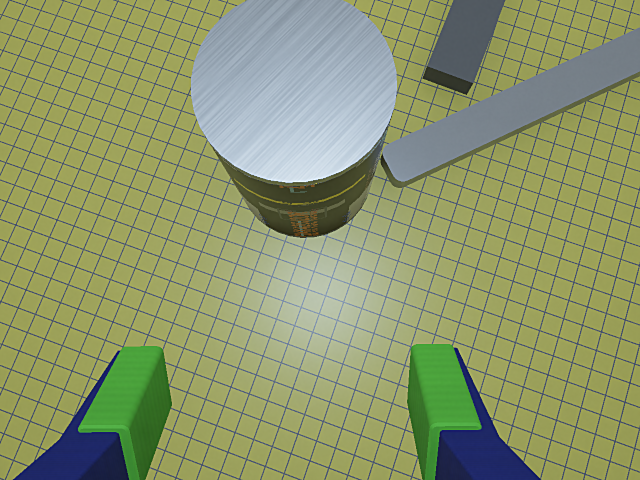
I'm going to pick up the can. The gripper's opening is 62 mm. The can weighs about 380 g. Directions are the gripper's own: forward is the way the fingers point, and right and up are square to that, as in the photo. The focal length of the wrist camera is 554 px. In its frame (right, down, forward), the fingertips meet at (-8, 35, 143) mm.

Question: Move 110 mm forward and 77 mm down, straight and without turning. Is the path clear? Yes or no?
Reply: Yes

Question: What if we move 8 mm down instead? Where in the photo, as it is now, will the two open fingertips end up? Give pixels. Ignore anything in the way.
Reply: (172, 400) and (406, 398)

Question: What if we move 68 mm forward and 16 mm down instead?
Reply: (218, 294) and (381, 293)
